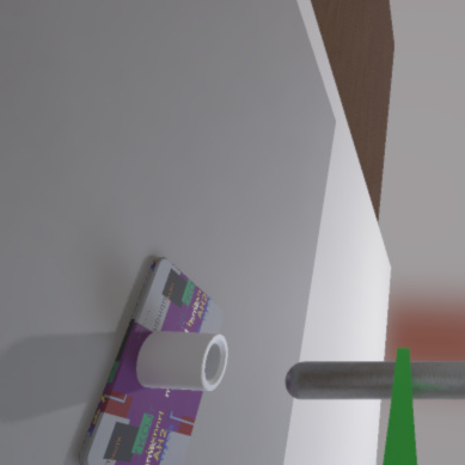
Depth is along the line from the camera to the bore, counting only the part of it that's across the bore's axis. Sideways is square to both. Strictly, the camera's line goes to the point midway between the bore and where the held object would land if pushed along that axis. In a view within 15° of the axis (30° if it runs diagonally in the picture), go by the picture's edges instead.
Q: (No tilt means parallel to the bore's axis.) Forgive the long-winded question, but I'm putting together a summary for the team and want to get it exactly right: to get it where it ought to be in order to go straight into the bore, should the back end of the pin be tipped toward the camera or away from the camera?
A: Toward
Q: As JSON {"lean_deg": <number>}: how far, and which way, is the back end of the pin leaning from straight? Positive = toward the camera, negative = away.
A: {"lean_deg": -3.1}
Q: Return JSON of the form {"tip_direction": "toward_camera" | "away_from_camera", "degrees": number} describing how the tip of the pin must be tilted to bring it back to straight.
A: {"tip_direction": "away_from_camera", "degrees": 3.1}
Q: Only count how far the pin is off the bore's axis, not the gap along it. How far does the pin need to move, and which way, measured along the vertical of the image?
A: 5.2 mm toward the top
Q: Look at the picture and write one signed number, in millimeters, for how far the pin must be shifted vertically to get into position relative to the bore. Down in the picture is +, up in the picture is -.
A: -5.2 mm
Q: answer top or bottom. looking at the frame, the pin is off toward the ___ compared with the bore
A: bottom
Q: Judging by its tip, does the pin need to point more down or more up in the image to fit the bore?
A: up
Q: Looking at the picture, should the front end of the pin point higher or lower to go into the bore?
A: higher
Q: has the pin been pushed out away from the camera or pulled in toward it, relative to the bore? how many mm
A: pulled in toward the camera, 5.4 mm
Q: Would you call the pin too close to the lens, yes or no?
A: Yes
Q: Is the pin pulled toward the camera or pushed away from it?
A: pulled
